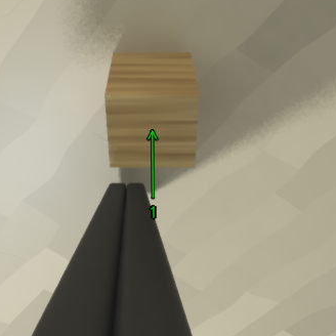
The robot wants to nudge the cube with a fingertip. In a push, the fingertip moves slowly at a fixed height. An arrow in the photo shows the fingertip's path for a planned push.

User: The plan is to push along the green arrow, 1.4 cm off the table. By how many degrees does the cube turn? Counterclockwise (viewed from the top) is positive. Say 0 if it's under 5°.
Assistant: 0
